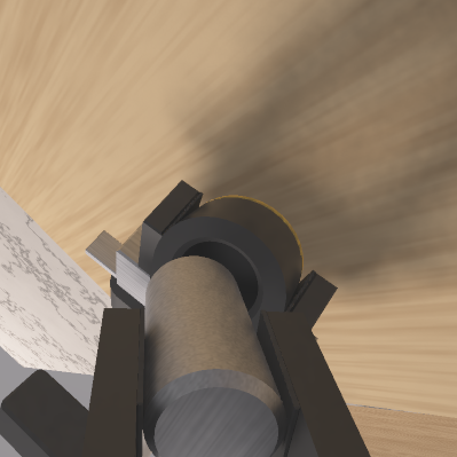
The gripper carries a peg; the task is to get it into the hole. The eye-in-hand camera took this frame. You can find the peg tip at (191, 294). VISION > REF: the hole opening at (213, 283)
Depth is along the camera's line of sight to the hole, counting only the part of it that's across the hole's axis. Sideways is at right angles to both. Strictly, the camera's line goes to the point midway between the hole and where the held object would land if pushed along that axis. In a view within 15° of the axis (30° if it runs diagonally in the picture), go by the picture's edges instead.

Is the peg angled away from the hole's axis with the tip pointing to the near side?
no

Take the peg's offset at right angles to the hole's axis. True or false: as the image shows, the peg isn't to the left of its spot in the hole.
False

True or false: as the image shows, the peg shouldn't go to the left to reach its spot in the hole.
True

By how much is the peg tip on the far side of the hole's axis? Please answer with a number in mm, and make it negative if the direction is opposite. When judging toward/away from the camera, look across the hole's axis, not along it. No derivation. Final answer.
-1.3

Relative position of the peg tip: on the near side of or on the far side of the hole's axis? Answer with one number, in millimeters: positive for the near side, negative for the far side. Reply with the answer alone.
1.3

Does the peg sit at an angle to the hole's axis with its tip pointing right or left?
left
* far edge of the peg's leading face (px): (171, 323)
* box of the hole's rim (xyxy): [175, 243, 255, 321]
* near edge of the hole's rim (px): (238, 256)
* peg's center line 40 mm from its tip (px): (209, 402)
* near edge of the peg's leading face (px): (212, 264)
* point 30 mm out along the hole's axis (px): (167, 336)
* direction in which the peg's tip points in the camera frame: [0.02, -0.36, 0.93]
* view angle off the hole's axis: 34°
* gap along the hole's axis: 13.0 mm
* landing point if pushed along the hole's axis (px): (209, 275)
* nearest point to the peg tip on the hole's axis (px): (196, 304)
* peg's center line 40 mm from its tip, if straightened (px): (108, 383)
